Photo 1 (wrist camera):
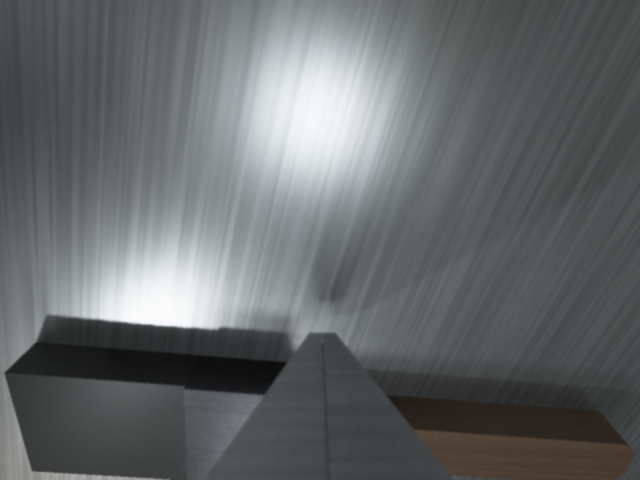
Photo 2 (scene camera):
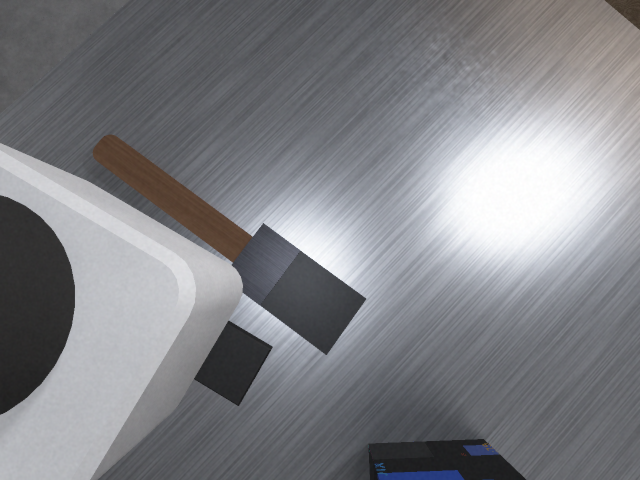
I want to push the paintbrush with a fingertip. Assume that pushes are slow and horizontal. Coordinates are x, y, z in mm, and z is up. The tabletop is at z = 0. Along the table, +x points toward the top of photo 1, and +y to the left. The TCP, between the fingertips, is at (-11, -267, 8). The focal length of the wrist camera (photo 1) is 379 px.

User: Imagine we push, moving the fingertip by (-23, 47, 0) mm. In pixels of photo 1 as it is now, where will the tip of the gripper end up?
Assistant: (156, 409)

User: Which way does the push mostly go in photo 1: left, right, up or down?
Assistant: left

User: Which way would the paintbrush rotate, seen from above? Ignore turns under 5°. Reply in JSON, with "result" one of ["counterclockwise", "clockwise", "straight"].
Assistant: {"result": "counterclockwise"}
